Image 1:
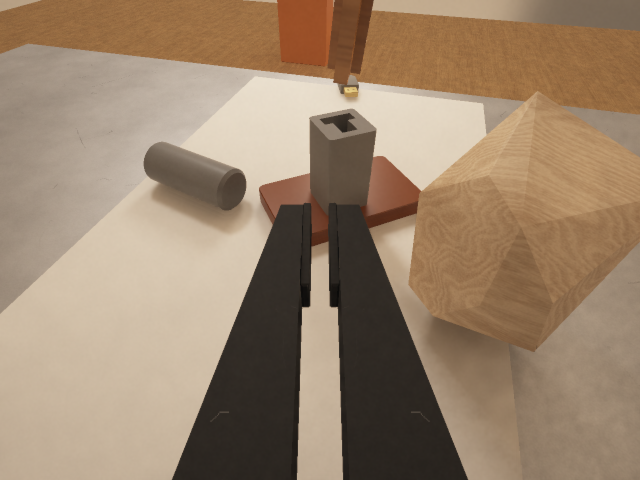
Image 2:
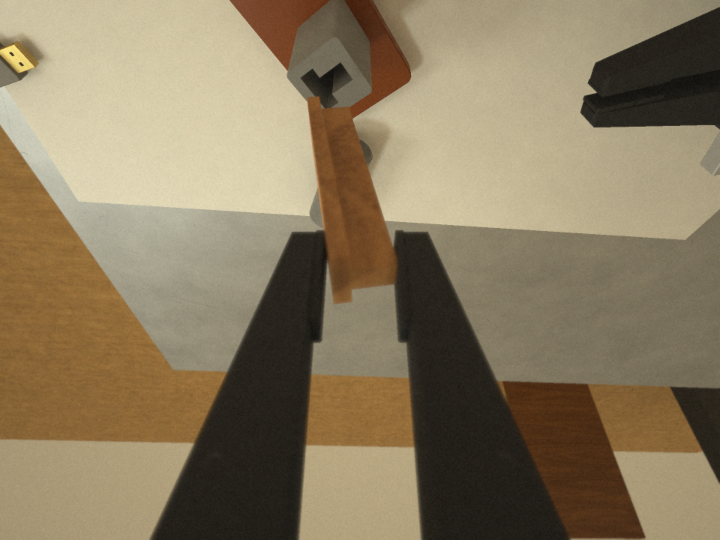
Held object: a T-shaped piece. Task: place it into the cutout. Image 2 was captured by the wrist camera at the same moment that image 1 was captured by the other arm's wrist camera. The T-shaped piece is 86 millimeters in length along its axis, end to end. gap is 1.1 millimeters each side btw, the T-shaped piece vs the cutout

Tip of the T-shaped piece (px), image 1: [342, 74]
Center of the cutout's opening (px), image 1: [342, 123]
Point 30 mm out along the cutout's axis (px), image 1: [345, 60]
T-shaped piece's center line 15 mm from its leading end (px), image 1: [347, 41]
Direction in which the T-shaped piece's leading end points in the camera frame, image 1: [-0.08, 0.58, 0.81]
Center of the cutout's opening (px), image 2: [329, 83]
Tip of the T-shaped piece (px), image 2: [329, 116]
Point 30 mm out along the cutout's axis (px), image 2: [326, 122]
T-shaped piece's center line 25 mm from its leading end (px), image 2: [336, 148]
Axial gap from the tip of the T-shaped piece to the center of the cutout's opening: 23.9 mm
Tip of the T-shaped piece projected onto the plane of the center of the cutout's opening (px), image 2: [331, 85]
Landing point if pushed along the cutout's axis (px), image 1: [340, 123]

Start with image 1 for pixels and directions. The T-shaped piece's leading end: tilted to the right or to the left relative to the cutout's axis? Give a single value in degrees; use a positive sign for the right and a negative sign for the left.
-5

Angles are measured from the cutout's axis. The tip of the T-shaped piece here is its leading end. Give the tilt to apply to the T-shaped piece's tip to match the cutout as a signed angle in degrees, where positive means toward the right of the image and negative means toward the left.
+5°

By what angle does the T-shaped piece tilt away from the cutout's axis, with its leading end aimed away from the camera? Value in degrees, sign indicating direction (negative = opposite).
+9

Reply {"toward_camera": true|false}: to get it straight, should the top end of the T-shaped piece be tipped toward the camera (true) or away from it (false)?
{"toward_camera": false}

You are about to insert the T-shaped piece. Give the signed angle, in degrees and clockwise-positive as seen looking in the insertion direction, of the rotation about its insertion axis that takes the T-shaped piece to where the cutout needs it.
-35°

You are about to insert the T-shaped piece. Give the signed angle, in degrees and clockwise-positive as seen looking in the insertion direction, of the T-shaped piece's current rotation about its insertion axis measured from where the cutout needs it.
+35°

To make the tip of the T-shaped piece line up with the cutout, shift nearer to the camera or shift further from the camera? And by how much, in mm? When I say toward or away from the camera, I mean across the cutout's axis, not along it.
0.5 mm further

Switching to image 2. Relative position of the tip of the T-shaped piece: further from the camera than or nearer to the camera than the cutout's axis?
Further
